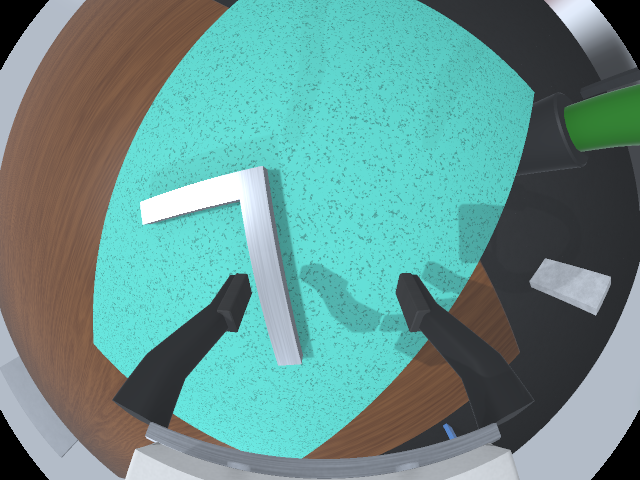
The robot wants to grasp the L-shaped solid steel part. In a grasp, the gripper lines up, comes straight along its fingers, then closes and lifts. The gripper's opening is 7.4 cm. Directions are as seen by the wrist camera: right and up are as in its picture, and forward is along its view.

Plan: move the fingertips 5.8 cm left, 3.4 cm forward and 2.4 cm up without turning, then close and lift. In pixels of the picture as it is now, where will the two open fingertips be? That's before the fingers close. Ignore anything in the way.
(189, 238) and (289, 237)

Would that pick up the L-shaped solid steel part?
Yes.

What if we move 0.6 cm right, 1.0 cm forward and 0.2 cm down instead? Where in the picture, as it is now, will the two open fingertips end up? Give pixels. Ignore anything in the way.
(266, 285) and (401, 283)

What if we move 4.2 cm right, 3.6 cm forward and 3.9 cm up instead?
(330, 213) and (435, 215)

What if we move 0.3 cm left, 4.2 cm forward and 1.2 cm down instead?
(264, 288) and (371, 289)
